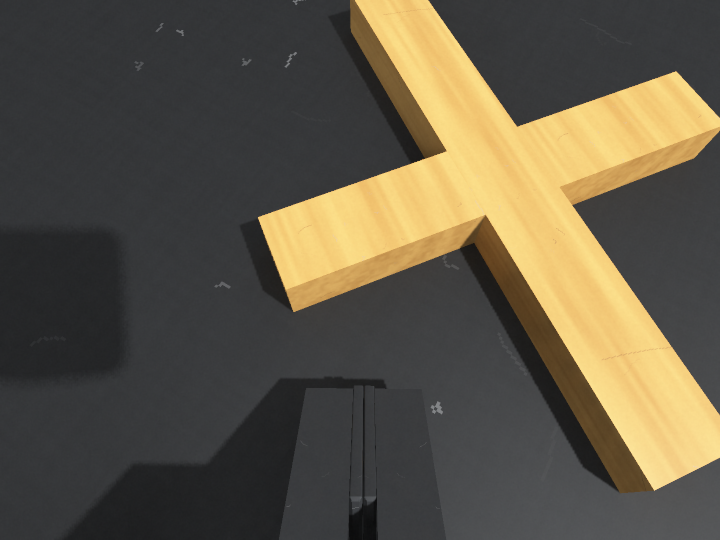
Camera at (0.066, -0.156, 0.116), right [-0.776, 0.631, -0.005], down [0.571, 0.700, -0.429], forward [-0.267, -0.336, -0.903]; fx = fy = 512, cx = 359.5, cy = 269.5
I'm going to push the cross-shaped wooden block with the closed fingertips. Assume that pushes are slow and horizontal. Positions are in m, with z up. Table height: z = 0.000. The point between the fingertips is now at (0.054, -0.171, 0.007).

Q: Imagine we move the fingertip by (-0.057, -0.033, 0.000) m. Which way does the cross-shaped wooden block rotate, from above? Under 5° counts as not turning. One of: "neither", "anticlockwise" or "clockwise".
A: clockwise

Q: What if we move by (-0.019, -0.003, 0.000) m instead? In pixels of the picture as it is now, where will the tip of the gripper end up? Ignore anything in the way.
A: (424, 345)

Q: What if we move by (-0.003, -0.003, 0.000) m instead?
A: (364, 392)

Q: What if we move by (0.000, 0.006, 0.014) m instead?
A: (386, 426)

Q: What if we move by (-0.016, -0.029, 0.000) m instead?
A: (337, 273)

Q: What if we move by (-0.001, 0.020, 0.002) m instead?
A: (434, 487)
